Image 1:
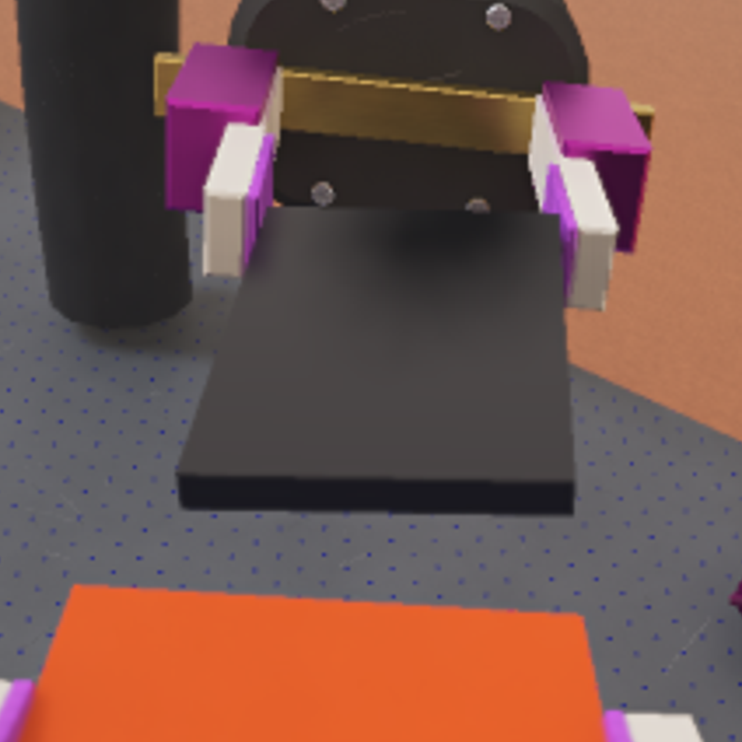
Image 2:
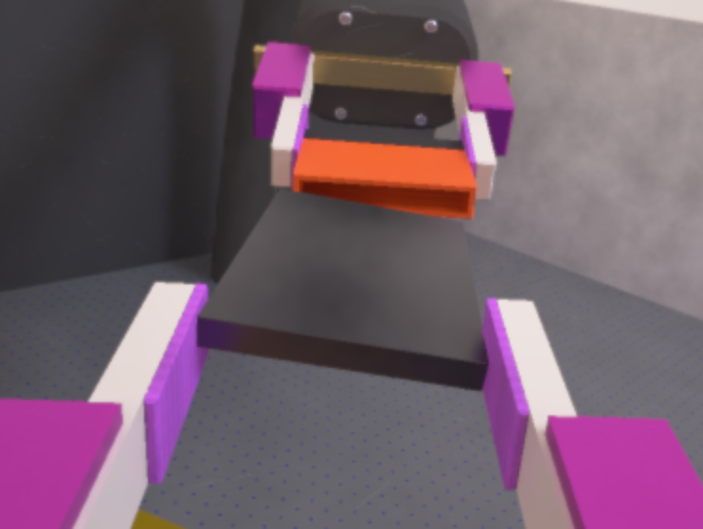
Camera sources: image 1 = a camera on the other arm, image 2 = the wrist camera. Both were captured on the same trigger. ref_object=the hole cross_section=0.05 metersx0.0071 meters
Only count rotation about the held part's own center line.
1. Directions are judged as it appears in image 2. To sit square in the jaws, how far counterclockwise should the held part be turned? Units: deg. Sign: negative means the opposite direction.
+6
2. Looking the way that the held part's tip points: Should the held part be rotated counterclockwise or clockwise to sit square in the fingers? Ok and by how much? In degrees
6 degrees counterclockwise
